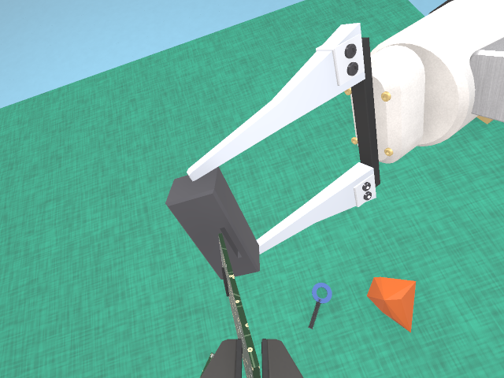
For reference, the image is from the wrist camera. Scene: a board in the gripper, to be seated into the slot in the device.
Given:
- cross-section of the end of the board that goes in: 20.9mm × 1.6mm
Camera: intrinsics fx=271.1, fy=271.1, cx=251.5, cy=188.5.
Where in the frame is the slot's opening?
(231, 243)
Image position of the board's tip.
(222, 254)
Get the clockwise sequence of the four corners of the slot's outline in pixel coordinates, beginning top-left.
(219, 228), (224, 227), (242, 257), (237, 258)
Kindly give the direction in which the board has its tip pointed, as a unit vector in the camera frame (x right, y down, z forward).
[-0.23, -0.29, 0.93]
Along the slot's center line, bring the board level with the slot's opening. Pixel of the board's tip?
(224, 242)
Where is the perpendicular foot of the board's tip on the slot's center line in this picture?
(230, 256)
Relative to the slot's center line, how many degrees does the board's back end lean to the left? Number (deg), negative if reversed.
-11
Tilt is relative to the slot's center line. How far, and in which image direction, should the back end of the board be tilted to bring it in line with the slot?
11° to the left
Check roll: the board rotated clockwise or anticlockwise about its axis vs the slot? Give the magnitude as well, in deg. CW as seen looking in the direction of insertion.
clockwise, 17 deg
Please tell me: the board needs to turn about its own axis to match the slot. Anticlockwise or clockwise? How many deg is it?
anticlockwise, 17 deg
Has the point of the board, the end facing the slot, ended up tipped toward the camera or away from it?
Away from it
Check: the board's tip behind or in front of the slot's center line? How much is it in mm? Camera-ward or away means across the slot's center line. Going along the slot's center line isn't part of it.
in front, 0.4 mm
